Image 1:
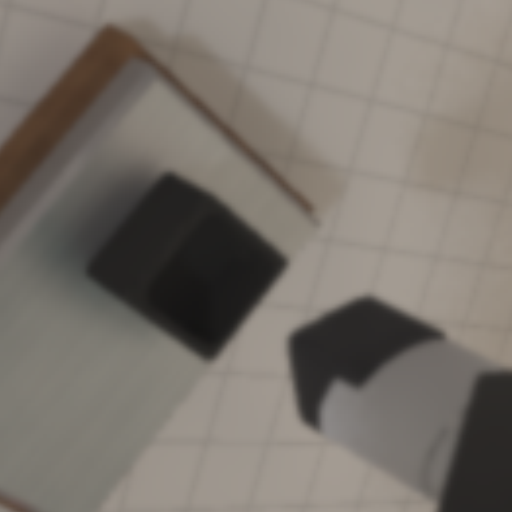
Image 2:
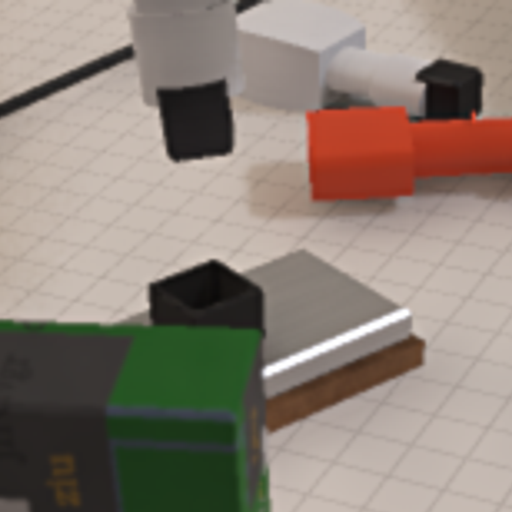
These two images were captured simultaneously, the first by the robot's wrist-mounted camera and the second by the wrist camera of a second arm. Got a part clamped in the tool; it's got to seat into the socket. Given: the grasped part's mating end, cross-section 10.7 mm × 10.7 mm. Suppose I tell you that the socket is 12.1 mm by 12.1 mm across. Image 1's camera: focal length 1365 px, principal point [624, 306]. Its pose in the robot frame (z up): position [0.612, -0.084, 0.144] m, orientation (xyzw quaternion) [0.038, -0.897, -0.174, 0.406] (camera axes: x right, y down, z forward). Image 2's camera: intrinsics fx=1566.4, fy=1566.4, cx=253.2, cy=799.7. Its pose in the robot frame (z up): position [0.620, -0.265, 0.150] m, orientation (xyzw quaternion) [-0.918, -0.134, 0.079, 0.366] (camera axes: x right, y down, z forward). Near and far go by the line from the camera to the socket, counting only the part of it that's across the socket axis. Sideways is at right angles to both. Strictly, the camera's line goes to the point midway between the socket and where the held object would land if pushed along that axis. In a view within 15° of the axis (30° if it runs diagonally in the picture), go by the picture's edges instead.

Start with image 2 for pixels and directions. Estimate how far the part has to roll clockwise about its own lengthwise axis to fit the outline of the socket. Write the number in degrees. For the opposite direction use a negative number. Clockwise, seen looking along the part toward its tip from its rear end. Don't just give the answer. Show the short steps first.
Across its tip, its midline runs from [171, 150] to [231, 142]
Matched to the socket, that would run from [176, 156] to [226, 136]
So it's rolled about 34° clockwise
Final answer: -34
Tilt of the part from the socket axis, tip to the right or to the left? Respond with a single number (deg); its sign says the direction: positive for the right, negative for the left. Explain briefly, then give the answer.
Tip at [201, 146]
20 mm back along its center line: [181, 11]
If it were straight, that would be at [191, 12]
The difference has a component of 10.3 px to the left
At about 6.76 px/mm, that's 10.3 / 6.76 = 1.5 mm
Its rear end leans asin(1.5 / 20) = 4° that way, so its tip points to the right
Final answer: 4
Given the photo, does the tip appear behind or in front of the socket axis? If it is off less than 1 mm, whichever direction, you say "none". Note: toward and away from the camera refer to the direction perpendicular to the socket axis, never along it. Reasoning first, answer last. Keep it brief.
Image 2: tip at [201, 146], socket at [204, 286]
Image 1: tip at [330, 355], socket at [212, 281]
Let g be the gap along the axis, d the offset away from image 2's camera, and s the offset to the right in image 2
s ≈ 1.2 mm
In image 2 it looks 20.8 mm out along the axis: 0.88 g + 0.47 d = 20.8
In image 1 it looks 0.0 mm across the axis (down is positive): 0.61 d + 0.79 s = 0.0
Solving: g = 24.5 mm, d = -1.6 mm
Final answer: In front
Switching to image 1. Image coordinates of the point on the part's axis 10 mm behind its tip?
[399, 393]
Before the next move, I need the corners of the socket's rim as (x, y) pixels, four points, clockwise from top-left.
[211, 207], [280, 266], [213, 352], [138, 297]
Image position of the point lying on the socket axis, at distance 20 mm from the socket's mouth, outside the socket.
[317, 347]
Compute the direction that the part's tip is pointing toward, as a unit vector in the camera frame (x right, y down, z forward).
[-0.77, -0.34, 0.55]
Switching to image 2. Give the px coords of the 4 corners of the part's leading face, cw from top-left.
[171, 138], [231, 130], [232, 154], [171, 163]
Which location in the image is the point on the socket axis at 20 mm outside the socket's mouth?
[195, 169]
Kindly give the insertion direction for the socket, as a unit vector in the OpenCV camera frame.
[0.05, 0.69, 0.72]
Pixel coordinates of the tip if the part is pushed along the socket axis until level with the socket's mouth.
[212, 290]
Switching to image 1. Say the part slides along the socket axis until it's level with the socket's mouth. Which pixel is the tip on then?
[199, 273]
